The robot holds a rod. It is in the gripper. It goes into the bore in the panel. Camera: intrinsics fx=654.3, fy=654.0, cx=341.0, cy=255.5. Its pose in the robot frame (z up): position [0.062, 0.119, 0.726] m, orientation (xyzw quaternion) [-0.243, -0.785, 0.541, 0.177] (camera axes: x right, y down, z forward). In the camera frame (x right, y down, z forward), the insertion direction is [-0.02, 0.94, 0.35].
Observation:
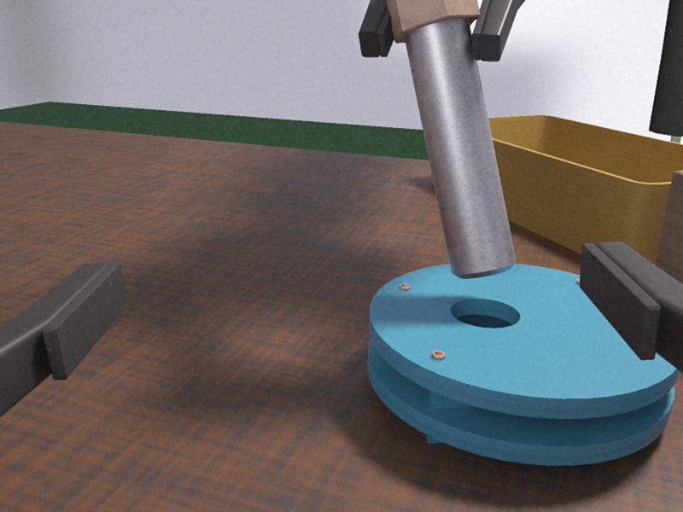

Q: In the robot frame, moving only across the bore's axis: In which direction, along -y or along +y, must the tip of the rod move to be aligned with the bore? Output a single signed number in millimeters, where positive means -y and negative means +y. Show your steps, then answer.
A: Move right ≈ 1.4 mm, along [-0.66, 0.75, 0.00]
Move farther from the camera ≈ -6.0 mm, along [-0.75, -0.66, 0.00]
y: 1.4 × 0.75 + -6.0 × -0.66 = 5.0 mm
So: -5.0
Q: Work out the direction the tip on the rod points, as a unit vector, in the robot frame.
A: [-0.03, 0.35, -0.94]
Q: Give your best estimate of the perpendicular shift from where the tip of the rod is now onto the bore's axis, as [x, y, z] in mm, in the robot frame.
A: [3.6, 5.0, 0.0]
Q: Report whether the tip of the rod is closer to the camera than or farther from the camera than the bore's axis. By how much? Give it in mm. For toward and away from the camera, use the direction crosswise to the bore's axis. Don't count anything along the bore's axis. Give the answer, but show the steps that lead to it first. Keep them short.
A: Tip at [484, 272], bore at [484, 312]
Gap along the axis ≈ 11.9 mm
Pushed straight in, it lands at [481, 304]
Its miss has a component of 7.3 px farther from the camera
Scale that way ≈ 1.22 px/mm
Offset = 7.3 / 1.22 = 6.0 mm
So: 6.0 mm farther
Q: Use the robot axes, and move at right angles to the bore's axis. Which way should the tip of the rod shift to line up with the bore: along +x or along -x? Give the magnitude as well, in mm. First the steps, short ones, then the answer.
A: Move right ≈ 1.4 mm, along [-0.66, 0.75, 0.00]
Move farther from the camera ≈ -6.0 mm, along [-0.75, -0.66, 0.00]
x: 1.4 × -0.66 + -6.0 × -0.75 = 3.6 mm
So: 3.6 mm +x
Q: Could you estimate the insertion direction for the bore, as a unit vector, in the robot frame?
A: [0.00, 0.00, -1.00]
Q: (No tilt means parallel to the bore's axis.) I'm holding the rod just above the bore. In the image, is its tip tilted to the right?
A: Yes
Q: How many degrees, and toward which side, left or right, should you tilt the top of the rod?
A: 16 degrees, right
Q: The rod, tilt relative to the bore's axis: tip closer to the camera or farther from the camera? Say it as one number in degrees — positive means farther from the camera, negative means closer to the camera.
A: -12
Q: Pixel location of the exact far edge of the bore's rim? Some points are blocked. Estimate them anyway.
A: [486, 299]
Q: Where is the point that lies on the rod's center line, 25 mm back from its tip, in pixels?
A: [470, 200]
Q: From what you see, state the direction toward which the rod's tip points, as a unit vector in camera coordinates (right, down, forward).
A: [0.21, 0.97, 0.08]
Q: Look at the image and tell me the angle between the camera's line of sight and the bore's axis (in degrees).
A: 65
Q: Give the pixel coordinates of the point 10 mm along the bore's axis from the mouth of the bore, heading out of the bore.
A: [487, 285]
